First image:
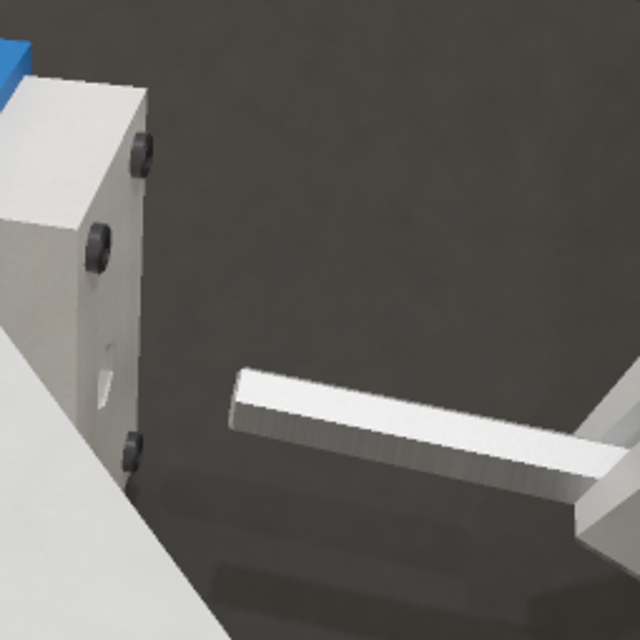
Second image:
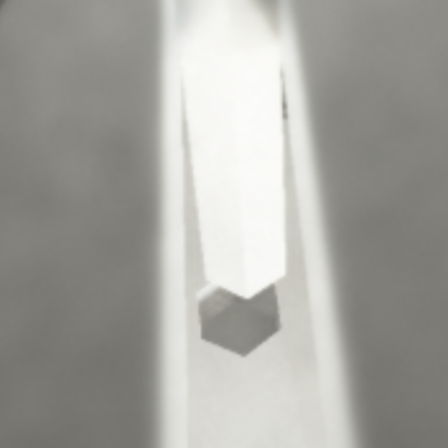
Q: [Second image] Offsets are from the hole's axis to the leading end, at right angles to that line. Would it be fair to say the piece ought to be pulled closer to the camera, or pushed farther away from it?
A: pushed
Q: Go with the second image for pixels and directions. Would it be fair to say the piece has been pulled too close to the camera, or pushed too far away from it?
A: pulled
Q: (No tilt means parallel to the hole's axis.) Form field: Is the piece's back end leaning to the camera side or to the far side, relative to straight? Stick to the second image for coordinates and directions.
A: The back end leans 3.0° to the far side.
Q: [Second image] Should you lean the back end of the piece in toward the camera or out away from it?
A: toward
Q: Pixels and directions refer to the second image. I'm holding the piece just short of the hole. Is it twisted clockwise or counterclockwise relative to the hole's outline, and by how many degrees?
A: Clockwise, 3.2 degrees.
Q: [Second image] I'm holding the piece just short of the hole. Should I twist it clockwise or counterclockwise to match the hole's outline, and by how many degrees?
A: Counterclockwise, 3.2 degrees.
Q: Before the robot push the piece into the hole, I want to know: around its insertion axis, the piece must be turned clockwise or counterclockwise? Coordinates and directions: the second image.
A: Counterclockwise
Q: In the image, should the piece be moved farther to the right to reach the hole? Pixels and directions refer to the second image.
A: No
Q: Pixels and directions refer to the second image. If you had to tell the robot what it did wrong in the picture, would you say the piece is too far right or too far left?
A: I'd say it's too far right.
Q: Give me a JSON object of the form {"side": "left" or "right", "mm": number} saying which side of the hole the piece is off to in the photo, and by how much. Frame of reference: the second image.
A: {"side": "right", "mm": 1}
